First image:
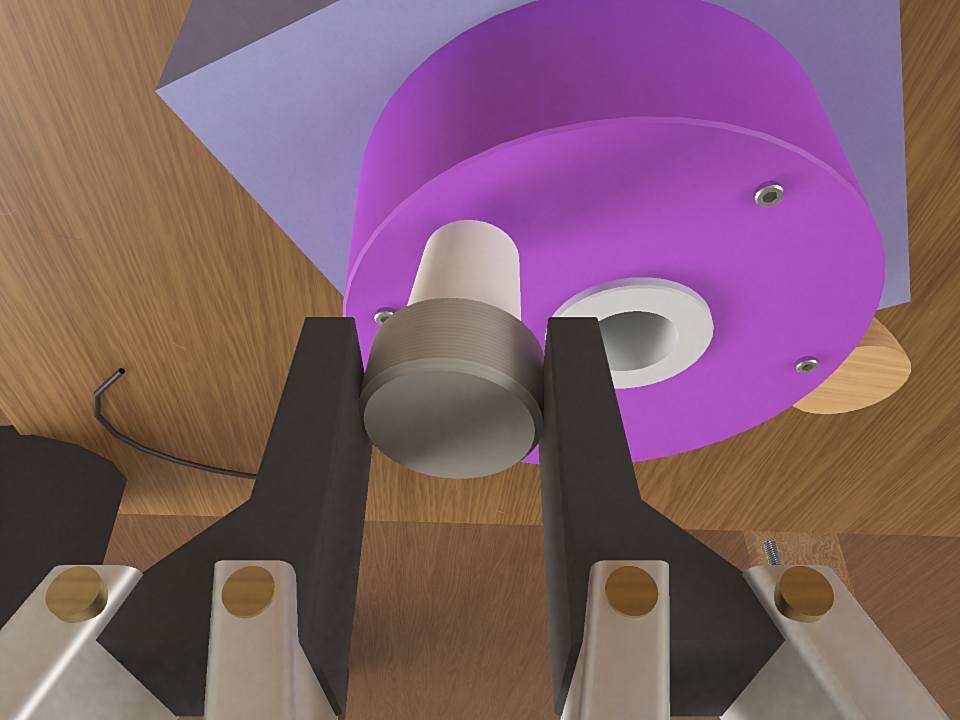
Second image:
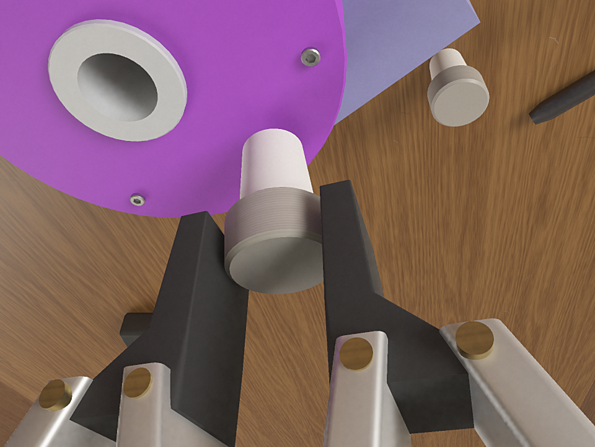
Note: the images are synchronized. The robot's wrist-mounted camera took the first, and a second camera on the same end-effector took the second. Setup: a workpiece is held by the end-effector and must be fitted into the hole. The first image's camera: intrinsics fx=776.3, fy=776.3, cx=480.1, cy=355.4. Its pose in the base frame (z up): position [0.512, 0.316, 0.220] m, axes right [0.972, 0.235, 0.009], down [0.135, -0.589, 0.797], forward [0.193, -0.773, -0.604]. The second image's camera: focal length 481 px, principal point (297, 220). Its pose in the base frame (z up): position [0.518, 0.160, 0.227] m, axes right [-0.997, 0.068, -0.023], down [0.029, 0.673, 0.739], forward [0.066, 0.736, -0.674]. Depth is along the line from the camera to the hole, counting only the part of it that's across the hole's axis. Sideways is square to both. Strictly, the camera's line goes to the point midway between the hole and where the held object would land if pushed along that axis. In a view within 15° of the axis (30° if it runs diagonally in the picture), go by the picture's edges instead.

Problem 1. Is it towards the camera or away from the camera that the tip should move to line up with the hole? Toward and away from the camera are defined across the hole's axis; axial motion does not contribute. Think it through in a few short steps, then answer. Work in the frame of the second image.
The second image: tip at (272, 151), hole at (118, 89)
The first image: tip at (471, 258), hole at (629, 342)
Let g be the gap along the axis, d the offset away from the second image's camera, and s the offset to the right in the second image
s ≈ 37.0 mm
In the second image it looks -4.3 mm out along the axis: 0.62 g + 0.76 d - 0.2 s = -4.3
In the first image it looks -16.2 mm out along the axis: 0.8 g - 0.37 d - 0.48 s = -16.2
Solving: g = 2.8 mm, d = 1.8 mm
=> towards
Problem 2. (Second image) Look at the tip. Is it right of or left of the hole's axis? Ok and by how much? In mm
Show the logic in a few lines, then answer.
Tip at (272, 151), hole at (118, 89)
Gap along the axis ≈ 2.7 mm
Pushed straight in, it lands at (273, 144)
Its miss has a component of 164.0 px right
Scale that way ≈ 4.43 px/mm
Offset = 164.0 / 4.43 = 37.0 mm
=> 37.0 mm right
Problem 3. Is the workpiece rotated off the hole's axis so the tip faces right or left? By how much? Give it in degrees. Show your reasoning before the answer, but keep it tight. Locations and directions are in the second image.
Tip at (272, 151)
30 mm back along its center line: (281, 255)
If it were straight, that would be at (263, 248)
The difference has a component of 20.2 px right
At about 4.88 px/mm, that's 20.2 / 4.88 = 4.1 mm
Its rear end leans asin(4.1 / 30) = 8° that way, so its tip points left
=> 8° left
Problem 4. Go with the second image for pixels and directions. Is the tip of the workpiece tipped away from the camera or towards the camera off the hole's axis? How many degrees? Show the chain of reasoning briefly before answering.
Tip at (272, 151)
30 mm back along its center line: (281, 255)
If it were straight, that would be at (263, 248)
The difference has a component of 3.7 px away from the camera
At about 3.3 px/mm, that's 3.7 / 3.3 = 1.1 mm
Its rear end leans asin(1.1 / 30) = 2° that way, so its tip points towards the camera
=> 2° towards
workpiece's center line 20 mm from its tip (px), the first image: (459, 353)
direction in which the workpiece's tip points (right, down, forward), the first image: [0.08, -0.72, 0.69]
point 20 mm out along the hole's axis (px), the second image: (89, 146)
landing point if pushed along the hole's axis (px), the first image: (471, 246)
